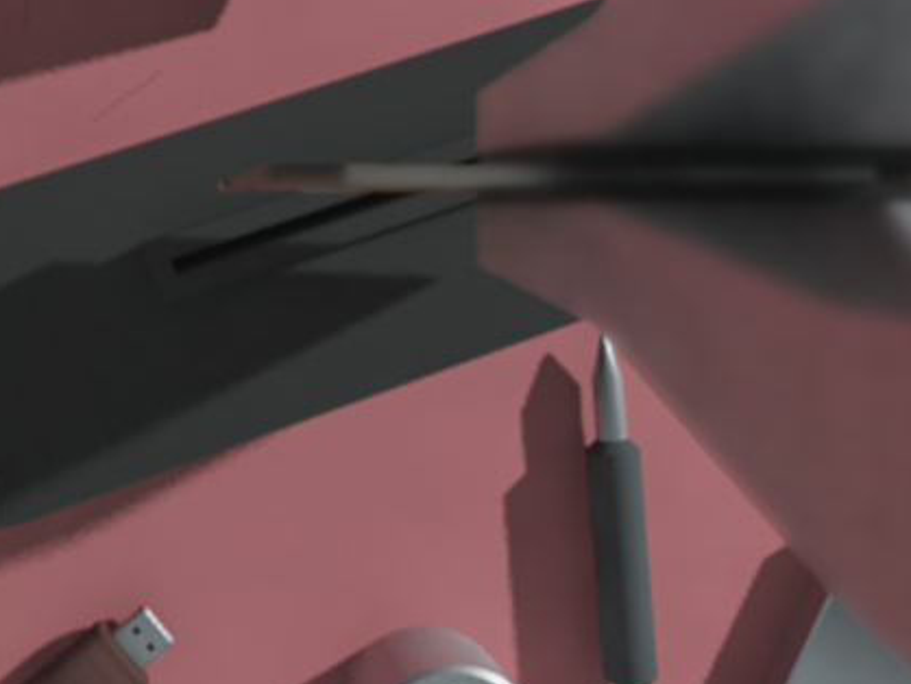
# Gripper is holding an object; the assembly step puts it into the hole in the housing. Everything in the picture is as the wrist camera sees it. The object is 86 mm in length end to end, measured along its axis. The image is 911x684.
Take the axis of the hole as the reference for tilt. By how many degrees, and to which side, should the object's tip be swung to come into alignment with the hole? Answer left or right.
3 degrees, left
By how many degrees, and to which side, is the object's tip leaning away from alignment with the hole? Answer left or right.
3 degrees, right
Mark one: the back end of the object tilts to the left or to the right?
left
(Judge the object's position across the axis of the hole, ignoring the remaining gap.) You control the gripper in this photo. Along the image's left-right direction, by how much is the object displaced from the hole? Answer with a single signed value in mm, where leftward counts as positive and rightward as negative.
-6.0 mm
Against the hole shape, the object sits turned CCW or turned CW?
CW
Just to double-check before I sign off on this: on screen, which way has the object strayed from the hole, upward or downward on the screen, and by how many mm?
Upward, 1.4 mm
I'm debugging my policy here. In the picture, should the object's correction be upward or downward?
Downward
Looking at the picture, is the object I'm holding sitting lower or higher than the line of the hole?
higher
